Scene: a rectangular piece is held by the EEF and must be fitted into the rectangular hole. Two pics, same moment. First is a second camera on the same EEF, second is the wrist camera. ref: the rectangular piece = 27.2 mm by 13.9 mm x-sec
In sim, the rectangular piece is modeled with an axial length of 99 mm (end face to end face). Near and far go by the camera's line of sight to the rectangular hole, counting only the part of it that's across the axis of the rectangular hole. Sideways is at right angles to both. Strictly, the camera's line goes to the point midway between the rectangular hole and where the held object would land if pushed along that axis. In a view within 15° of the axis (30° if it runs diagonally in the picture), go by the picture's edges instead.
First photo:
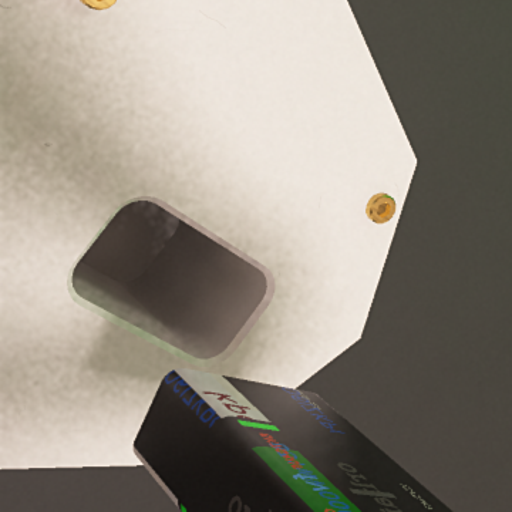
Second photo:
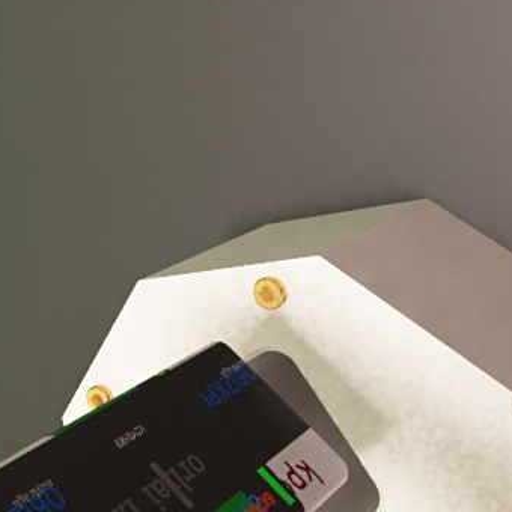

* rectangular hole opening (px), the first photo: [178, 285]
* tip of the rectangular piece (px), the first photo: [232, 423]
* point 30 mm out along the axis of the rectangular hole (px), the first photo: [263, 359]
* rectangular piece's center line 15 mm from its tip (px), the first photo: [279, 471]
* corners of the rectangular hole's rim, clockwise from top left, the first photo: [136, 192], [279, 282], [215, 369], [61, 288]
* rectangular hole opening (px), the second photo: [291, 445]
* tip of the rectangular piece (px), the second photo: [256, 430]
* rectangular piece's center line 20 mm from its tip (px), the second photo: [194, 476]
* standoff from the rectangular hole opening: 24 mm
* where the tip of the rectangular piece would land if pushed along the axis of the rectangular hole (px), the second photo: [318, 383]
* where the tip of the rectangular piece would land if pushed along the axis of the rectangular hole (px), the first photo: [167, 359]
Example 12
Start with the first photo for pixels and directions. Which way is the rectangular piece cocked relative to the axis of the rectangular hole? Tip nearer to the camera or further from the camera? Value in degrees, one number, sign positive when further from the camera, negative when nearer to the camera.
0
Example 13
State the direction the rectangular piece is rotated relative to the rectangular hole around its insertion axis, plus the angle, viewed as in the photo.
counterclockwise, 14°
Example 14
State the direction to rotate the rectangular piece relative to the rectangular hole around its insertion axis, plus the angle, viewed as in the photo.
clockwise, 14°
